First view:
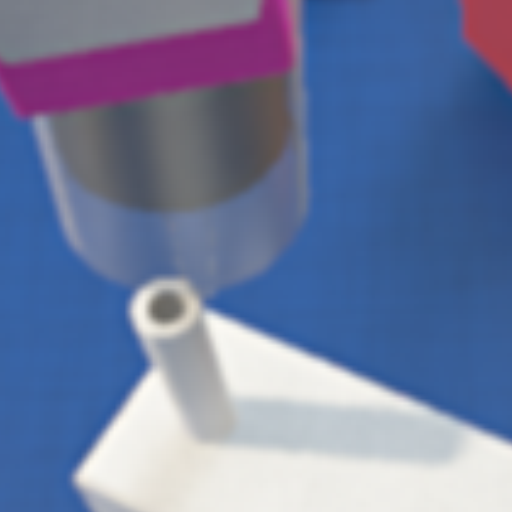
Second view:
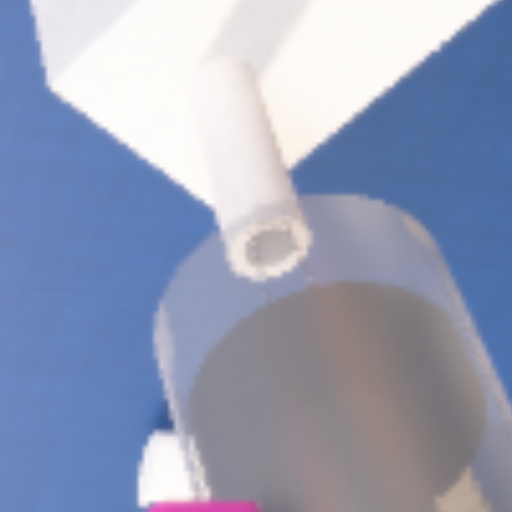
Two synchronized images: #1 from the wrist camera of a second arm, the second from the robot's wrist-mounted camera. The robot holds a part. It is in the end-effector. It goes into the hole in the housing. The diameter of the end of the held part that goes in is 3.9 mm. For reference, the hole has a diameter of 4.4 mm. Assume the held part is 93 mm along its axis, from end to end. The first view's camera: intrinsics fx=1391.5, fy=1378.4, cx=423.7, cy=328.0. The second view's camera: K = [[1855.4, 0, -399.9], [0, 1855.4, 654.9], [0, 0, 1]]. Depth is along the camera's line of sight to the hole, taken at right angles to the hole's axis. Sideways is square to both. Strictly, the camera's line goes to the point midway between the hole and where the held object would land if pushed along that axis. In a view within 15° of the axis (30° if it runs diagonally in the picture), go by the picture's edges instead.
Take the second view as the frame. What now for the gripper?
Tilt the part's back end 5° away from the viewer, pivoting on its tip. Move the part 4.0 mm away from the viewer. Then guide it straight in.
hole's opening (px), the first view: (166, 307)
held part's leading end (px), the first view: (200, 288)
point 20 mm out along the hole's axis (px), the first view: (120, 189)
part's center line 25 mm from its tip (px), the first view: (174, 124)
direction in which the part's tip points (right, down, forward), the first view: [-0.04, 0.55, 0.83]
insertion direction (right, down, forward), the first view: [0.05, 0.52, 0.85]
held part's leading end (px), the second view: (263, 216)
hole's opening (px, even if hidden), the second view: (269, 248)
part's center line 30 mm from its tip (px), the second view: (337, 430)
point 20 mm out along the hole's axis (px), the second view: (316, 401)
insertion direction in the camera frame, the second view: [0.03, -0.77, 0.63]
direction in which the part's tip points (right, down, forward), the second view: [0.06, -0.71, 0.70]
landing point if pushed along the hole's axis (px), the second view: (263, 214)
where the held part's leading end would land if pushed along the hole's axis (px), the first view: (201, 289)
